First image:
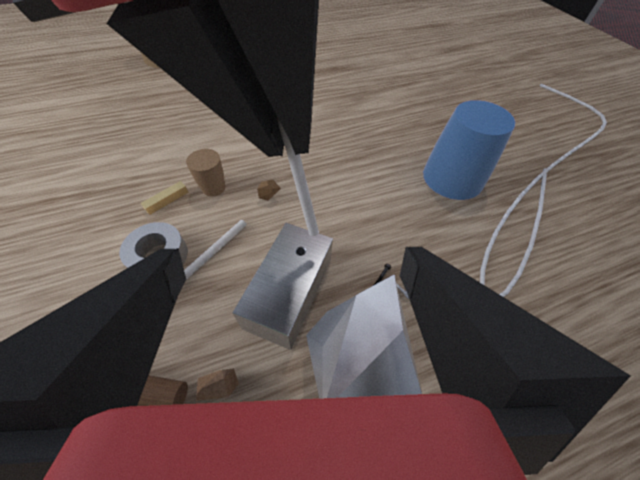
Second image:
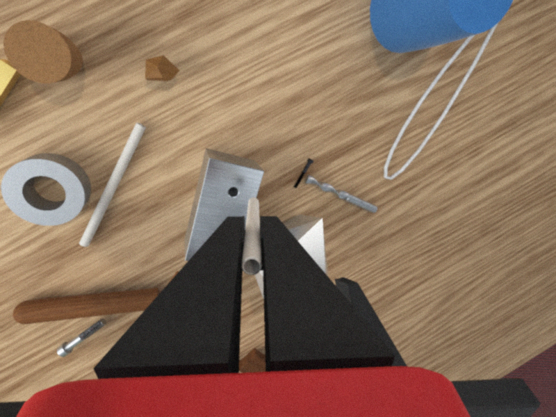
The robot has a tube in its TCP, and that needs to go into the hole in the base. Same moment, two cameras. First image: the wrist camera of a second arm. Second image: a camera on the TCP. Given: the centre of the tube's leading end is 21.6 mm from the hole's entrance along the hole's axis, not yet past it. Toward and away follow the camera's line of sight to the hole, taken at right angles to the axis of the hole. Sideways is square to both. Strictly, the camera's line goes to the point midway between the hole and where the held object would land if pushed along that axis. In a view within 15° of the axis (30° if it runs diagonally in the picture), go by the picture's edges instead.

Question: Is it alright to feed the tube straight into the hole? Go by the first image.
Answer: Not yet. Tilt the tube's rear end 11° right and 11° to the near side, pivoting on its leading end. Shift the tube 8.7 mm left and 0.6 mm to the far side. Then push it straight in.
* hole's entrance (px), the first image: [300, 251]
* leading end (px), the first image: [314, 232]
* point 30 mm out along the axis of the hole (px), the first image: [299, 223]
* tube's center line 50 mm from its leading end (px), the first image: [295, 160]
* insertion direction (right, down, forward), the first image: [-0.02, 0.56, 0.83]
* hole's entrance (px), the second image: [233, 192]
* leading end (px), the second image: [253, 202]
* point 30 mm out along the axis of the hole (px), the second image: [241, 209]
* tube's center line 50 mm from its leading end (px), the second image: [252, 226]
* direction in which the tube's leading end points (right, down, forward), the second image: [-0.07, -0.23, 0.97]
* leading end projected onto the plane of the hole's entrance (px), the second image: [246, 190]
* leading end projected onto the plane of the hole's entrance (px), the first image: [313, 251]
